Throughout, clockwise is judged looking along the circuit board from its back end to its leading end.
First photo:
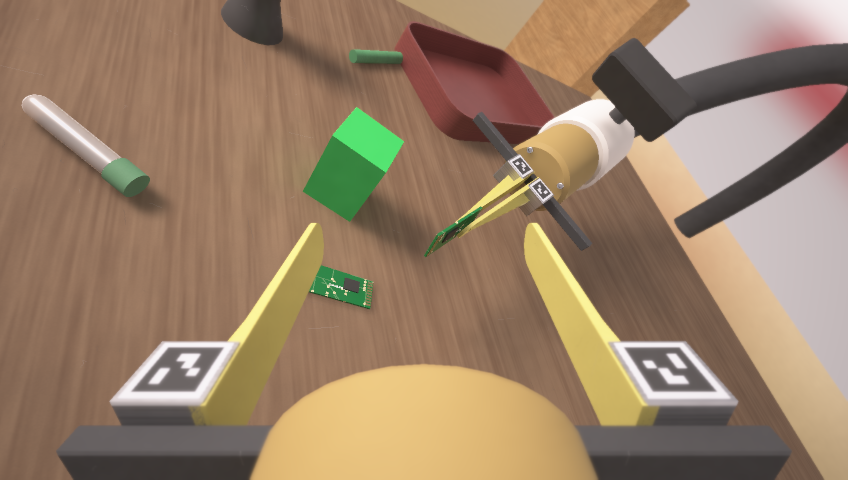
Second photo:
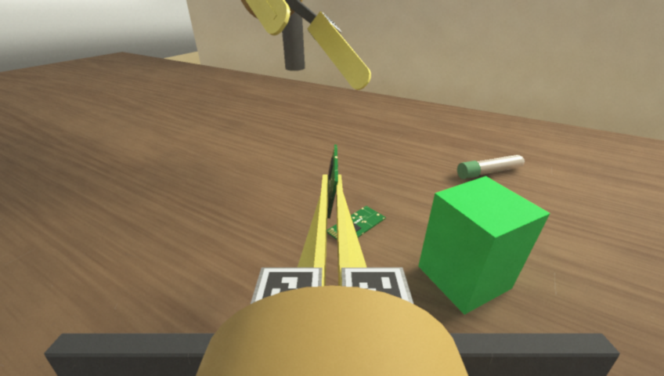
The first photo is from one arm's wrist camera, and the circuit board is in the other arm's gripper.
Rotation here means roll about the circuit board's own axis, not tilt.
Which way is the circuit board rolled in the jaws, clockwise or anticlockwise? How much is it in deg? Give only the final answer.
Clockwise, 10°
